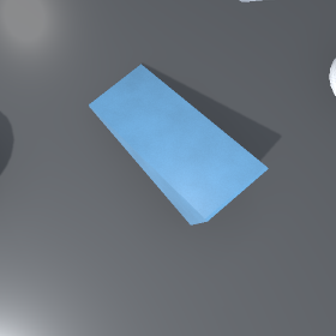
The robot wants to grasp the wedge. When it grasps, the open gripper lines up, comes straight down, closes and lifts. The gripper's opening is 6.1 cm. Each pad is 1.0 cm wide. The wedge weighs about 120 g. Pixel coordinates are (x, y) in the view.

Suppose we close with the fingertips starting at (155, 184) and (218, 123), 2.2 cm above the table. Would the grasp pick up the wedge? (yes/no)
yes
